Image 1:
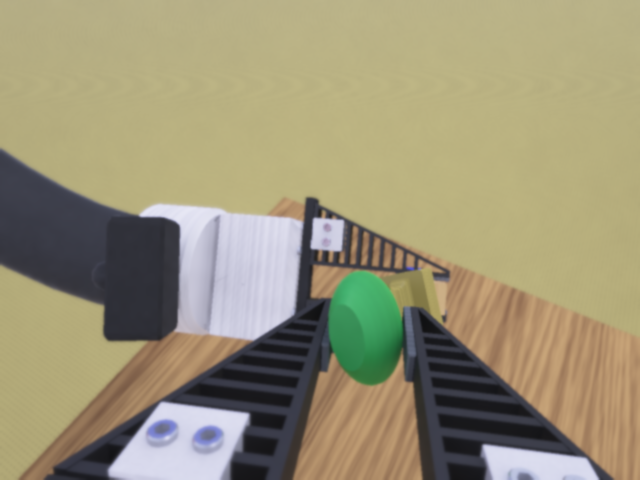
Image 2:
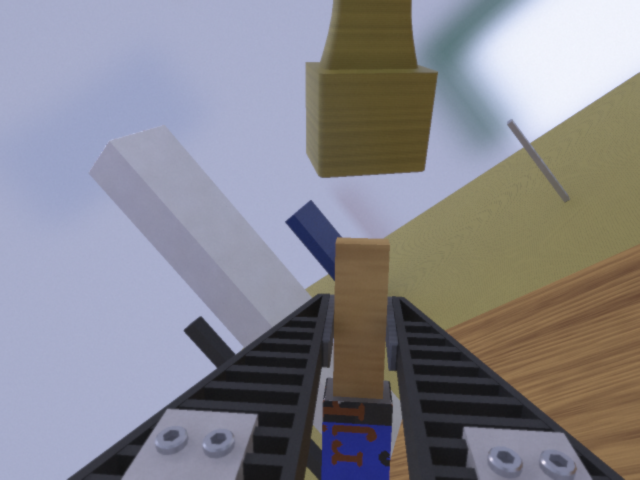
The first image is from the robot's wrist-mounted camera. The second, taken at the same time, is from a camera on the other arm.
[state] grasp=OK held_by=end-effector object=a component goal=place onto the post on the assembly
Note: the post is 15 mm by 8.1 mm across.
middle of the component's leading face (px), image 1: [415, 300]
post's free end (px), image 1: [437, 298]
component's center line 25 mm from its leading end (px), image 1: [402, 307]
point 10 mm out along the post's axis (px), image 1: [440, 301]
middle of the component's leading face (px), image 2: [362, 162]
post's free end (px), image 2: [362, 241]
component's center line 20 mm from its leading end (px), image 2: [368, 75]
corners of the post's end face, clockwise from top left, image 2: [337, 237], [388, 238], [390, 245], [335, 243]
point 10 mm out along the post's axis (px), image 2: [363, 206]
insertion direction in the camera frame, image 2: [-0.01, 0.98, 0.22]
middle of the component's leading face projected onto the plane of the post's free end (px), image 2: [360, 251]
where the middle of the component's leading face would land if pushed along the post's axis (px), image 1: [411, 294]

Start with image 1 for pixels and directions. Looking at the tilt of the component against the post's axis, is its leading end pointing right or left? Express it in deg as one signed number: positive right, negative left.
17

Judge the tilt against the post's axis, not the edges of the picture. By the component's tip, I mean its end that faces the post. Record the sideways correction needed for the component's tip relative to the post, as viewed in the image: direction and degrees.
Left, 17°

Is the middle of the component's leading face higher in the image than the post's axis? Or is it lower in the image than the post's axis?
higher

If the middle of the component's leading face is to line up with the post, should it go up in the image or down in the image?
down

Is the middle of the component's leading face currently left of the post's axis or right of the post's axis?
left

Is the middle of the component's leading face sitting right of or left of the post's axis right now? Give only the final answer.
left

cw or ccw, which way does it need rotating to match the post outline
cw

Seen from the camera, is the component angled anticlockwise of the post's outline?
Yes

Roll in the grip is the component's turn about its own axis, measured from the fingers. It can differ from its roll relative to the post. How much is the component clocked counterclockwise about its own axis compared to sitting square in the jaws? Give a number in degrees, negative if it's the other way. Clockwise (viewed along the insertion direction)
17
